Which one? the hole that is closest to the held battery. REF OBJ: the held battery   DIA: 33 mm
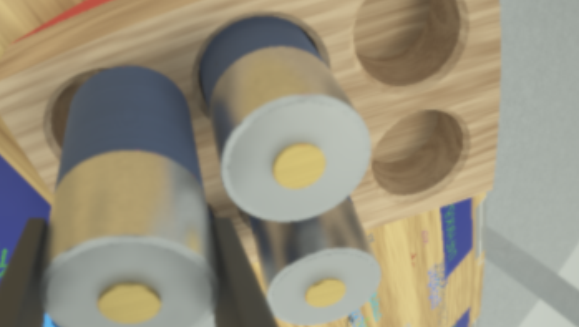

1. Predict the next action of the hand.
Move the held battery 5.1 mm left and 6.4 mm away from the camera. Then push it straight in.

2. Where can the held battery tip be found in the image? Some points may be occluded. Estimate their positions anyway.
(129, 119)

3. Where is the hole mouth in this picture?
(110, 129)

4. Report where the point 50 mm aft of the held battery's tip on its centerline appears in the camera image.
(129, 255)

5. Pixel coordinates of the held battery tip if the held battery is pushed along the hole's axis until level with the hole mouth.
(129, 111)

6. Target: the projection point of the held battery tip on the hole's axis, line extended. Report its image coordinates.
(109, 136)
